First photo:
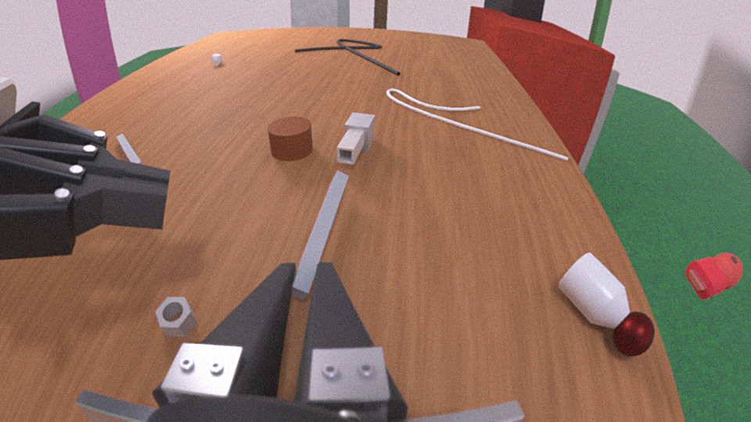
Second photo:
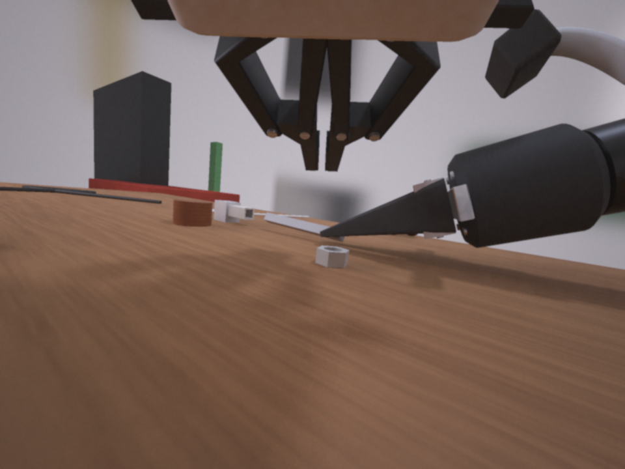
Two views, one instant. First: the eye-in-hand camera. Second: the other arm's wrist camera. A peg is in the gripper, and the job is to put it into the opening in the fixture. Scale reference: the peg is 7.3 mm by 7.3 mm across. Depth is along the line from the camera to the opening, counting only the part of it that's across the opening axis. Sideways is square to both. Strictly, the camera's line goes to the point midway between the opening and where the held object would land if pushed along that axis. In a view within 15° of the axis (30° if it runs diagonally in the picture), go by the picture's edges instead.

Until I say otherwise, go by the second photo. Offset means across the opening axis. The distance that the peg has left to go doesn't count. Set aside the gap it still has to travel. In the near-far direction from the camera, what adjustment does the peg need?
Move it nearer the camera.
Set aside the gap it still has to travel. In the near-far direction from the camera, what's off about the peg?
It's too far from the camera.
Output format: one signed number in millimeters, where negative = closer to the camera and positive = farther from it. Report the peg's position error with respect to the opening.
4.0
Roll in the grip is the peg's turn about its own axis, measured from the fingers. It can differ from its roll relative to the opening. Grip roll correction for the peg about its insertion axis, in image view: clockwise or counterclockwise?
counterclockwise
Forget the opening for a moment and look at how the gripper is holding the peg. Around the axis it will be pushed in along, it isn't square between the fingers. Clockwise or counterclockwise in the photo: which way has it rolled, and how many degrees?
clockwise, 25 degrees
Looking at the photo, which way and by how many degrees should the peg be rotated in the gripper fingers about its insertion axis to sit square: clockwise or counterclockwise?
counterclockwise, 25°
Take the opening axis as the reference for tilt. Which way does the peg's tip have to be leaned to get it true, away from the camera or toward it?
Away
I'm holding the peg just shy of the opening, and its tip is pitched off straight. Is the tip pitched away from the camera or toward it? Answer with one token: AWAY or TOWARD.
TOWARD
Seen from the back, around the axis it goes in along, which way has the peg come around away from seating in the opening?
Clockwise
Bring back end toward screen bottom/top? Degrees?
Toward screen top, 2°
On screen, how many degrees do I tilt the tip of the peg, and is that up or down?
2°, down
